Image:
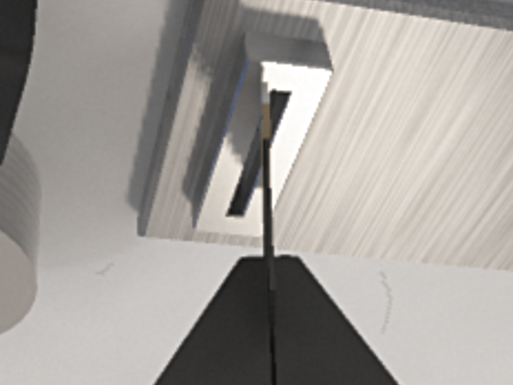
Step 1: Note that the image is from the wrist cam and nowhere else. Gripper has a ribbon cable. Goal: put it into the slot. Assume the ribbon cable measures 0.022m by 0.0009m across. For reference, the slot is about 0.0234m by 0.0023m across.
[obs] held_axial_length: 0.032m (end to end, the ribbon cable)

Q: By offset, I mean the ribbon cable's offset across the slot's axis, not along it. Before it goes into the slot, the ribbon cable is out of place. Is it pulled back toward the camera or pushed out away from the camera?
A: Pulled back
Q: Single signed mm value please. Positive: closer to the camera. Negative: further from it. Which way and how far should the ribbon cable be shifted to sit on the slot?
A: -3
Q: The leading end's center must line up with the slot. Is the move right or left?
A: Left
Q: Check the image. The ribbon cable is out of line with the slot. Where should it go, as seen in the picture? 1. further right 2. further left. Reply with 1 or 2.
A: 2
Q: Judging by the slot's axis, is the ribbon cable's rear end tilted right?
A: No
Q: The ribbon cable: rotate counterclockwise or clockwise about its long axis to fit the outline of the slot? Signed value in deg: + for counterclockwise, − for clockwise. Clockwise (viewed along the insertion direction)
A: -16
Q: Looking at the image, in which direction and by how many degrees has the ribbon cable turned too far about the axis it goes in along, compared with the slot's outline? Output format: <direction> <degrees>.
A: counterclockwise 16
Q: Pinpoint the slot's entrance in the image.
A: (256,159)
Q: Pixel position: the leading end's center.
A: (265,150)
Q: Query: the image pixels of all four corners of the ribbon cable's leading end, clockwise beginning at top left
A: (261,82), (268,81), (268,207), (262,208)
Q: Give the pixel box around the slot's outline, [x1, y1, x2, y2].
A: [227, 90, 290, 216]
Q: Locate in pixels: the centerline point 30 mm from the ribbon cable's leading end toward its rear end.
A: (271,339)
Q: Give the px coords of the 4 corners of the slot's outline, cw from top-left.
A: (272,90), (290,92), (242,216), (227,215)
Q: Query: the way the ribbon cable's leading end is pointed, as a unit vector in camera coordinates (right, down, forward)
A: [0.03, -0.80, 0.61]
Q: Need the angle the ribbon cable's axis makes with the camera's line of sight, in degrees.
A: 43°
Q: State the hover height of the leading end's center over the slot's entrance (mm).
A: 2 mm
